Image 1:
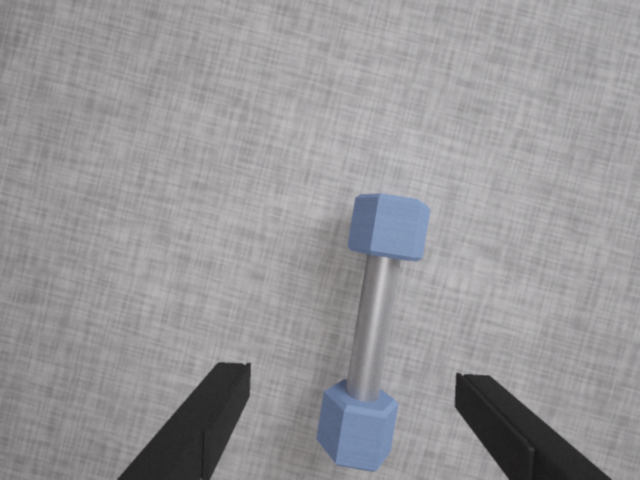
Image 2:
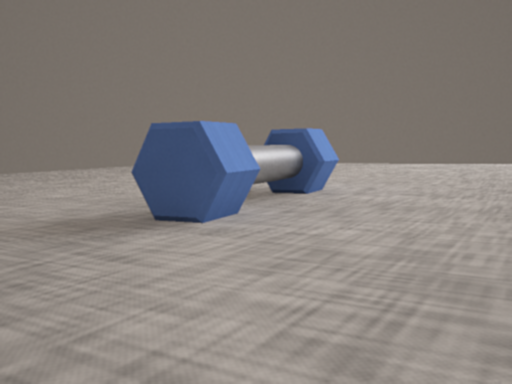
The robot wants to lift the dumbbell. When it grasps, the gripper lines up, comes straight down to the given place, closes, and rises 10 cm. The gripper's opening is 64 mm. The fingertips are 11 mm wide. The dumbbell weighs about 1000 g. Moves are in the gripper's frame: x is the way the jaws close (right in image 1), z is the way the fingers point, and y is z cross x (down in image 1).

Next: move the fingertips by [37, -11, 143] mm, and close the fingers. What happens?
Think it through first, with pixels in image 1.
Open fingertips: [345, 285] and [433, 289]
Their height above the table: 19 mm
Way in: clear.
The fingers overlap it by 17 mm from their tips.
Width at the pads: 25 mm
Once gripped, the pads press on it about 10° from head-on.
Weight: about 1000 g
Center of mass: [372, 325], 27 mm horizontally from the middle of where it's gripped
That's more twist than the pads can resist.
Answer: It swings in the fingers, since they grip too far from its center of mass.

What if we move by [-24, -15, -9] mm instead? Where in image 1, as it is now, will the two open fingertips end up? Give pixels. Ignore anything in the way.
[162, 337] and [384, 347]

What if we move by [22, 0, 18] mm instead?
[320, 361] and [496, 370]

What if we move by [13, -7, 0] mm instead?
[291, 359] and [496, 369]

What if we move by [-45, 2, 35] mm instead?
[162, 344] and [314, 352]
